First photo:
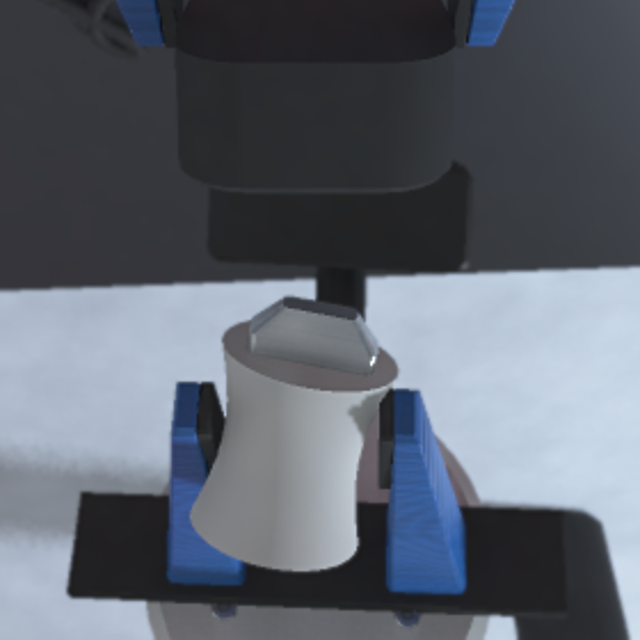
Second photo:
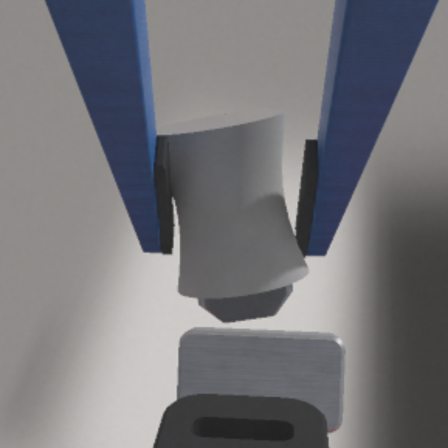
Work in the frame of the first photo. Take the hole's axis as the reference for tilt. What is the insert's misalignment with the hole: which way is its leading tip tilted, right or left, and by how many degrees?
Right, 10 degrees

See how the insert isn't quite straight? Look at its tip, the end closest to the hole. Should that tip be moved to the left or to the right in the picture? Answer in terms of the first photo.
Left

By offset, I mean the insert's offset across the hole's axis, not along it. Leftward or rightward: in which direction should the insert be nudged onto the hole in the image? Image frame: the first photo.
Leftward
